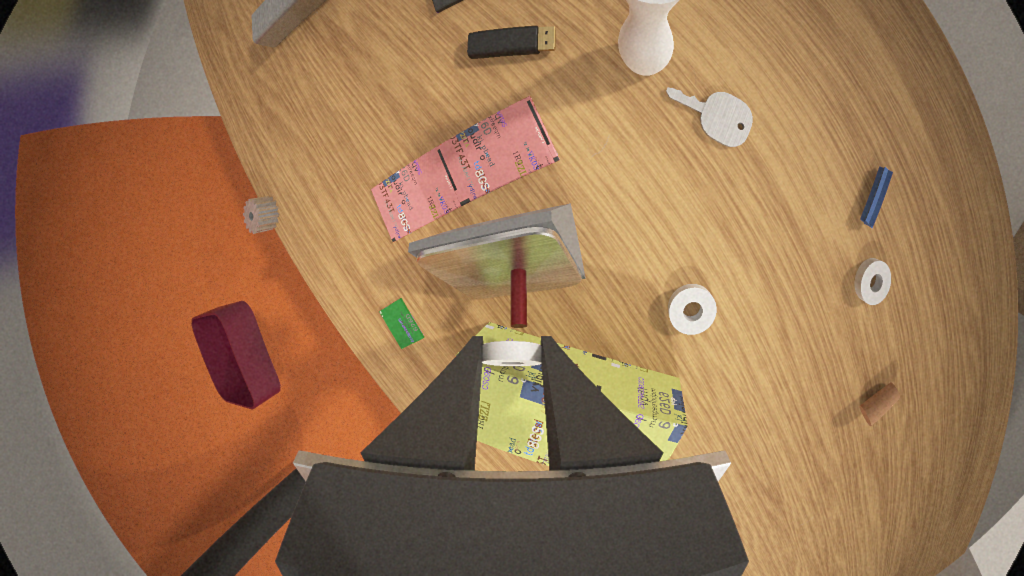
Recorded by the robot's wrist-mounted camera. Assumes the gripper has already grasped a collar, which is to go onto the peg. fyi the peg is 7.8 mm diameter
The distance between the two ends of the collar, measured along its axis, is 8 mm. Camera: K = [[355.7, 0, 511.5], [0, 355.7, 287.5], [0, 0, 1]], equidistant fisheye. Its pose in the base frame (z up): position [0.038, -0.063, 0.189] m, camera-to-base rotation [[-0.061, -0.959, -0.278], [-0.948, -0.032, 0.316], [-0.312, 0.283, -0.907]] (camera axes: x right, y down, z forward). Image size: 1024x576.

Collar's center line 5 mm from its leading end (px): (511, 356)
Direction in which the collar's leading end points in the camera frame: [0.01, -0.95, 0.32]
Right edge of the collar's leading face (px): (541, 346)
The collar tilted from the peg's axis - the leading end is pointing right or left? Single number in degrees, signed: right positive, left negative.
+1
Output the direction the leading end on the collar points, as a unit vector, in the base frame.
[0.82, 0.12, -0.56]
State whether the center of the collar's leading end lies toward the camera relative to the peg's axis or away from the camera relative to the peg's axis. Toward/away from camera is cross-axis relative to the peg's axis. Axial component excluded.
Toward
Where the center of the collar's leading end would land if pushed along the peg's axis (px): (512, 324)
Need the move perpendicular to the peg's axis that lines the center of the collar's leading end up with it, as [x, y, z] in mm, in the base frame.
[-2.4, -2.0, -3.7]
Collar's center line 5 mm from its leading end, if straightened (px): (512, 356)
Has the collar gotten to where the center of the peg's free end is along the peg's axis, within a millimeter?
No
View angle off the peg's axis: 76°
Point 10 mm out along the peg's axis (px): (519, 347)
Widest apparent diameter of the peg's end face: 17 px
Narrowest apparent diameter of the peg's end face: 4 px
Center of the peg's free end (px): (518, 326)
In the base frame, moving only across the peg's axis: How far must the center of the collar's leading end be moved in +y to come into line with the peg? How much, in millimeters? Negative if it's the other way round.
-2
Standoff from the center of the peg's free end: 10 mm
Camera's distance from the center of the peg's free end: 16.6 cm
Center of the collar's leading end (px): (512, 345)
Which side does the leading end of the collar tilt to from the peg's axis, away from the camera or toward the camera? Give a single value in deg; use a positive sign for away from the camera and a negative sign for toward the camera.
-2
